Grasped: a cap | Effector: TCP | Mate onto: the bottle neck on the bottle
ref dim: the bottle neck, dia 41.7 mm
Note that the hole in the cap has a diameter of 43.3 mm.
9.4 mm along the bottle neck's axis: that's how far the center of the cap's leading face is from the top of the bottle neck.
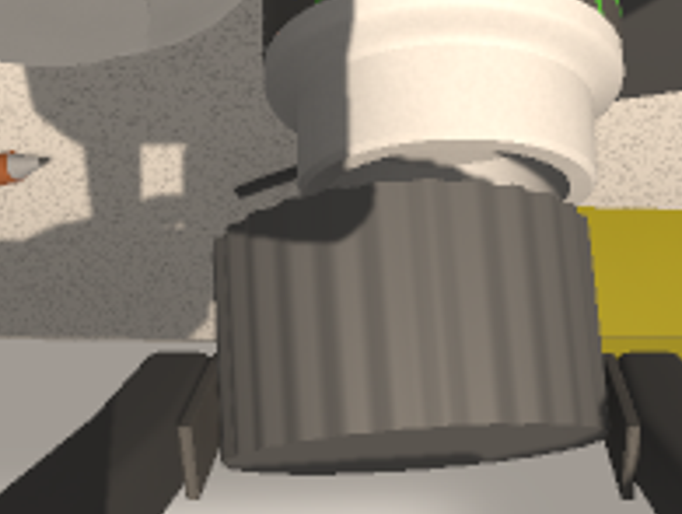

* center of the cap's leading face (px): (402, 248)
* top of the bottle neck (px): (448, 196)
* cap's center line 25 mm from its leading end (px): (416, 435)
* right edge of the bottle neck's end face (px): (590, 192)
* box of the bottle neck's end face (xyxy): [304, 139, 591, 240]
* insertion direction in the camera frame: [-0.04, -0.99, 0.17]
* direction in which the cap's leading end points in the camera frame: [-0.08, -0.98, 0.17]
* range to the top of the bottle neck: 14.8 cm
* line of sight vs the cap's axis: 72.6°
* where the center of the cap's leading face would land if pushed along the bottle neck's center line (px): (400, 180)
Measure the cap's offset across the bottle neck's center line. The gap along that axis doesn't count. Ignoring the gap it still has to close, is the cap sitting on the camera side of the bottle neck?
Yes
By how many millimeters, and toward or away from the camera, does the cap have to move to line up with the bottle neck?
6.8 mm away from the camera.
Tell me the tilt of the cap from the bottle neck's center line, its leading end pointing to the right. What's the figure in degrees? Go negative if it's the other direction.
-2.5
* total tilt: 2.5°
